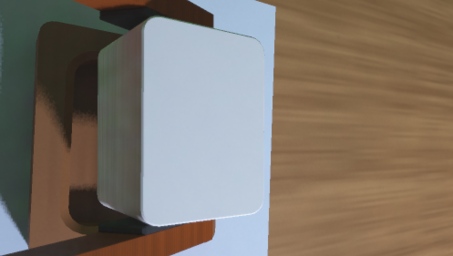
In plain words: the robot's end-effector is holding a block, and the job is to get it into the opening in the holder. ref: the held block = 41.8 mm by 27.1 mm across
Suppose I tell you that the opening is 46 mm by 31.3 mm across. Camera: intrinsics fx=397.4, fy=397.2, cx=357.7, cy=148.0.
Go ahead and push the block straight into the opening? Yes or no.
No. Swing the block's rear end 3.5 deg left, pivoting on its leading end. Move the block 2.2 mm left and 4.4 mm down in the image. Then guide it straight in.
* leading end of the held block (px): [154, 128]
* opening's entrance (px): [138, 144]
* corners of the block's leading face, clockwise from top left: [97, 44], [202, 61], [201, 199], [96, 208]
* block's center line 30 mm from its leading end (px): [200, 124]
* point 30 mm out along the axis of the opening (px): [171, 143]
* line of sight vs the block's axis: 18.1 deg

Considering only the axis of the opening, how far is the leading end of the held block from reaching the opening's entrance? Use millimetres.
Can't tell exactly when looking along the axis: probably 4 to 18 mm. A side view would settle it.
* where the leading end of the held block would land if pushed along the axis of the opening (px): [147, 129]
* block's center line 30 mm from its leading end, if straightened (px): [192, 123]
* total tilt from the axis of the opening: 3.5 deg
